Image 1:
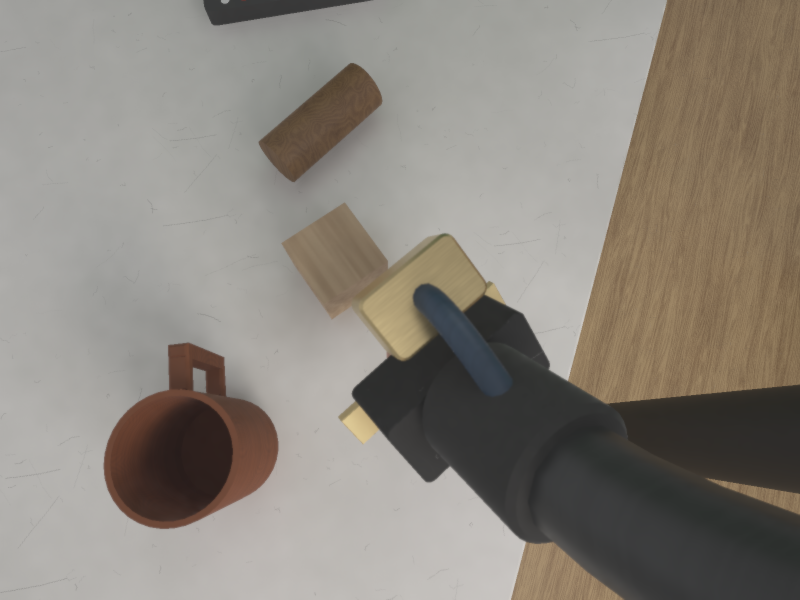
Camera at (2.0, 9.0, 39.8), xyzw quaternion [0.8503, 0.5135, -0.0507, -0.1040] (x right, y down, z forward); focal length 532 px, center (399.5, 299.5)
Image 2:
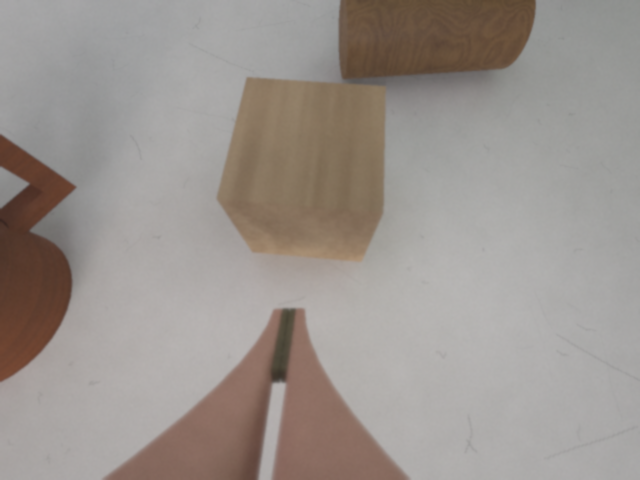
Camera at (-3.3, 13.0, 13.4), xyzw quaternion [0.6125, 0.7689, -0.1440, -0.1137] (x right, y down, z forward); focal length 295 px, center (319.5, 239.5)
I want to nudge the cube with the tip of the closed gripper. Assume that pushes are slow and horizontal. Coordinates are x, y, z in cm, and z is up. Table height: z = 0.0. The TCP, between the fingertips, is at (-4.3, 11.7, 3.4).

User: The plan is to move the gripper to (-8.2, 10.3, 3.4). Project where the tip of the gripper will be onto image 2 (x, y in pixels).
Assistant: (279, 201)

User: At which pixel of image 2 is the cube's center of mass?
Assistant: (310, 179)

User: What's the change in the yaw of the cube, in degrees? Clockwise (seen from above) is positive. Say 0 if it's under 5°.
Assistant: 8

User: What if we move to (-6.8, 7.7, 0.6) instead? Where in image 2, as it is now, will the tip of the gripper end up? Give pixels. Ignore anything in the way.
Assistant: (224, 246)

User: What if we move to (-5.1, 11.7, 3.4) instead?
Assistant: (295, 289)

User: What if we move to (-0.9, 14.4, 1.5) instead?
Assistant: (343, 436)

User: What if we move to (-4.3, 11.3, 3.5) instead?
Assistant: (275, 309)

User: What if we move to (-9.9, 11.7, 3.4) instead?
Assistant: (326, 172)

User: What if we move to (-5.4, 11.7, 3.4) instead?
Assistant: (298, 279)
